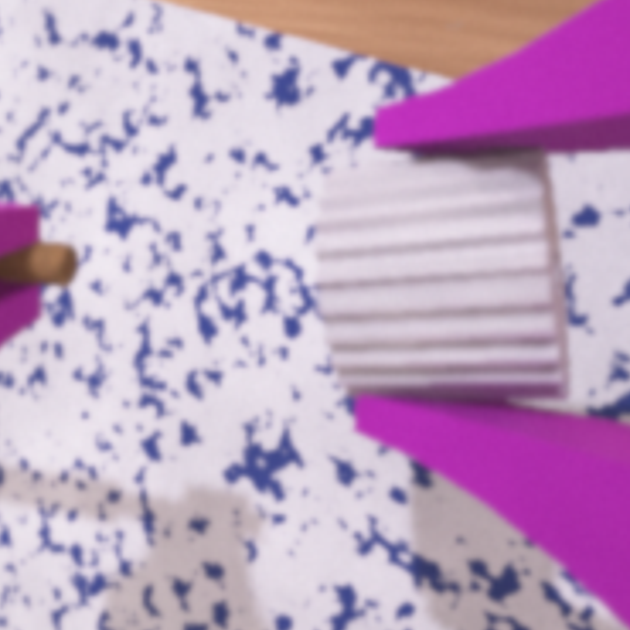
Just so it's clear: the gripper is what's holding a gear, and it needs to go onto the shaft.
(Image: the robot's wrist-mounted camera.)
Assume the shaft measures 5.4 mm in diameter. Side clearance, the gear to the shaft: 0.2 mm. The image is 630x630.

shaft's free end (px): (70,265)
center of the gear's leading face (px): (347,283)
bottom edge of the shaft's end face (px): (68,288)
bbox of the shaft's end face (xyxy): [60, 243, 79, 287]
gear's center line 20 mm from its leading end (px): (551,268)
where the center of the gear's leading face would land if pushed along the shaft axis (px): (106,258)

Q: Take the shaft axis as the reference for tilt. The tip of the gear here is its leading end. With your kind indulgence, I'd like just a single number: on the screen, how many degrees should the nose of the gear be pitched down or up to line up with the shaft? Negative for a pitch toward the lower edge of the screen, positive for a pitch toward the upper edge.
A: +10°

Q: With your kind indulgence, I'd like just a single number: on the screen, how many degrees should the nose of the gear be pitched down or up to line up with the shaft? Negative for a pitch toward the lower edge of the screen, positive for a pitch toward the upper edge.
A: +10°

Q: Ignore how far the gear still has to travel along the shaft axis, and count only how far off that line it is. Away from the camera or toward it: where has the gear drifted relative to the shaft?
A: Away from it

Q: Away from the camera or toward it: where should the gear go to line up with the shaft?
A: Toward it

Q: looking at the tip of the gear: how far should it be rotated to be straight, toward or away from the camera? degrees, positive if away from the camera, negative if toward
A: -6°

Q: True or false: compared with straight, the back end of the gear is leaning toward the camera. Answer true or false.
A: true
